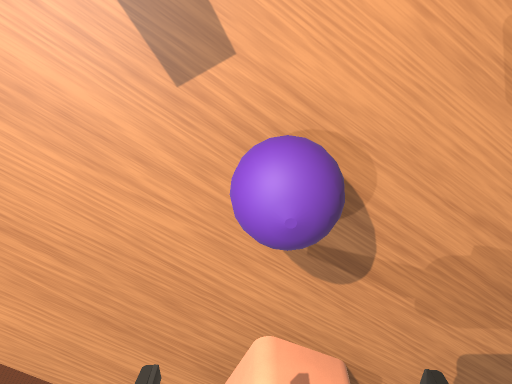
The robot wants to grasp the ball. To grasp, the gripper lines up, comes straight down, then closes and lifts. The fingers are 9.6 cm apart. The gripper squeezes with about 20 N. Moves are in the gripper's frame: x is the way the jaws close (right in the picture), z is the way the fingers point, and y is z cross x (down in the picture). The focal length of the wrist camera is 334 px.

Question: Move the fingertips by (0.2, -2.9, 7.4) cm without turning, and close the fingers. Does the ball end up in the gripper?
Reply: Yes.
